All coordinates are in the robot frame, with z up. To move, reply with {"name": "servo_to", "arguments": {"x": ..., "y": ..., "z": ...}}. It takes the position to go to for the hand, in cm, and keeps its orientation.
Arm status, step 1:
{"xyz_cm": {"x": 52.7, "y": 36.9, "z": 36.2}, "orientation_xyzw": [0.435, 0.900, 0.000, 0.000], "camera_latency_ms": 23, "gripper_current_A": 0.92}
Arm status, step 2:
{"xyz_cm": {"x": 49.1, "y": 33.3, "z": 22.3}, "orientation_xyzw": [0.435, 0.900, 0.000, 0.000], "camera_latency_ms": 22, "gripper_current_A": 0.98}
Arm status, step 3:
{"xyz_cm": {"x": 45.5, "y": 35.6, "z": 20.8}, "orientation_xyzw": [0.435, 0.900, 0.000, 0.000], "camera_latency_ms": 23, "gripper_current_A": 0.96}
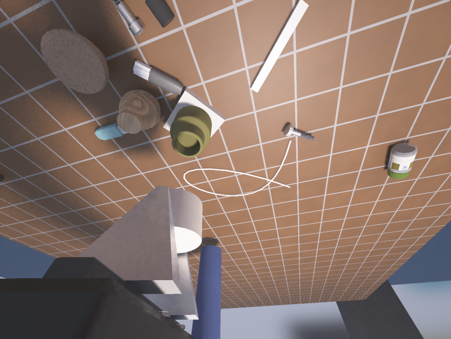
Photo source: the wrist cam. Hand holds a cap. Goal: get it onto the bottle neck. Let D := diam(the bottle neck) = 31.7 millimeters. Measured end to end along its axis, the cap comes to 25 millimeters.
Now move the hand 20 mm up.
{"name": "servo_to", "arguments": {"x": 45.5, "y": 35.6, "z": 22.8}}
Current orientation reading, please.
[0.435, 0.900, 0.000, 0.000]
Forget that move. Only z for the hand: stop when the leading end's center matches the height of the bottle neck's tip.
{"name": "servo_to", "arguments": {"x": 45.5, "y": 35.6, "z": 13.3}}
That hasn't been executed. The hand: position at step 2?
{"x": 49.1, "y": 33.3, "z": 22.3}
